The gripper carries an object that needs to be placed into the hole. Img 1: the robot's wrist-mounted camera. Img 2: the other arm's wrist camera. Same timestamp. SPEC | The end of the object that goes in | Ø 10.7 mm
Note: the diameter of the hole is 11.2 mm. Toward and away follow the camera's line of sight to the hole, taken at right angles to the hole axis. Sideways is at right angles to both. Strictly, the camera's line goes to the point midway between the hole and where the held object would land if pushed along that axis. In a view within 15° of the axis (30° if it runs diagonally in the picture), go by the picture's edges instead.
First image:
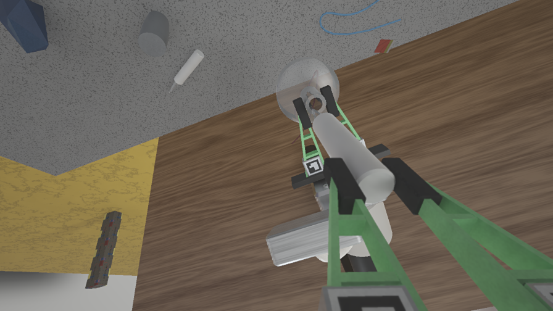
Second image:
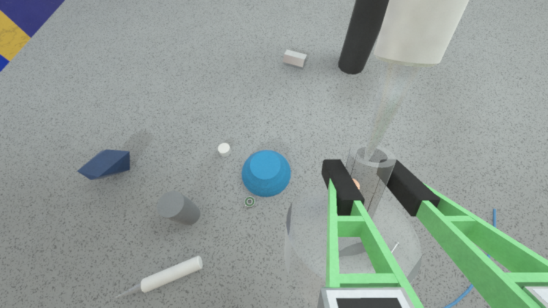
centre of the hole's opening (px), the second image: (372, 154)
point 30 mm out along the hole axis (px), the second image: (397, 74)
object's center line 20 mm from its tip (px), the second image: (385, 109)
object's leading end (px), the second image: (366, 159)
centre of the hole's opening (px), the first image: (315, 104)
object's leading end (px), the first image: (313, 110)
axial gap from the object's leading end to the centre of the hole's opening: 0.2 mm
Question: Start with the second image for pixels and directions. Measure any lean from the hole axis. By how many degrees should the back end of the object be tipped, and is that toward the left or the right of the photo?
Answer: 3°, toward the left.
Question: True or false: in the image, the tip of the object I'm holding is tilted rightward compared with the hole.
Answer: False
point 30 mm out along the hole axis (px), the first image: (323, 115)
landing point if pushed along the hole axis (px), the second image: (366, 159)
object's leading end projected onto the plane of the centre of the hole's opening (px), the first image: (313, 110)
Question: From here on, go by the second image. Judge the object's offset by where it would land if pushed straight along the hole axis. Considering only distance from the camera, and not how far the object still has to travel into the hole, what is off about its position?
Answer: It is too close to the camera
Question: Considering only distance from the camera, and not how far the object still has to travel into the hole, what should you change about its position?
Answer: Move it farther from the camera
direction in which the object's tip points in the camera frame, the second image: [-0.06, 0.82, 0.57]
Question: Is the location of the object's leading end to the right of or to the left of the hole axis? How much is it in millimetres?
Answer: 1.3 mm left
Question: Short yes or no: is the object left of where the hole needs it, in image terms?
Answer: Yes
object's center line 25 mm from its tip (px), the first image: (320, 119)
